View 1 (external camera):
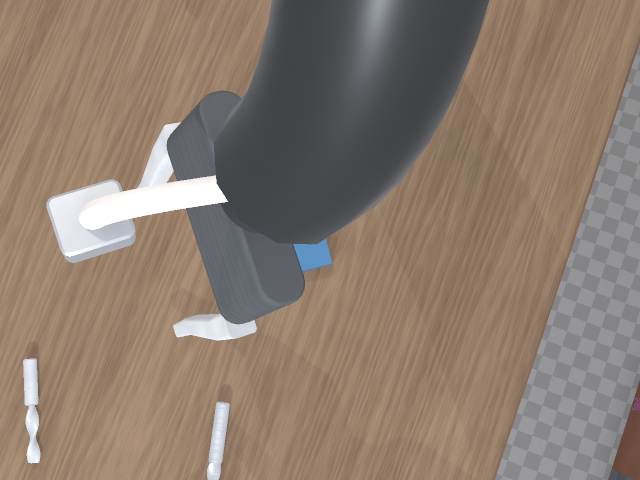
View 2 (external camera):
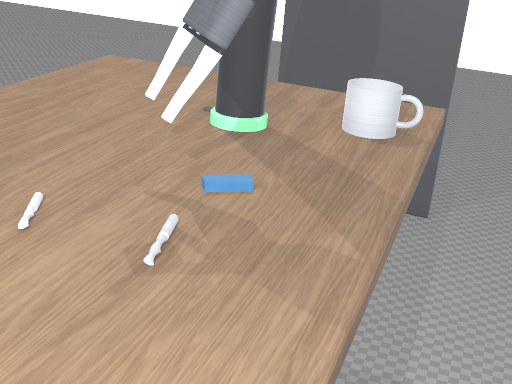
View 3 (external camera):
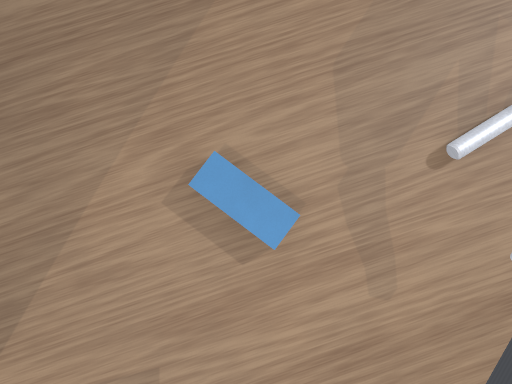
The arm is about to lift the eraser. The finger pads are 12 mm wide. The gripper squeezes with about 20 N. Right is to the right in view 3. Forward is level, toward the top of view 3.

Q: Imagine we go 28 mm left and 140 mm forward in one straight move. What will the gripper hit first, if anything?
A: Nothing
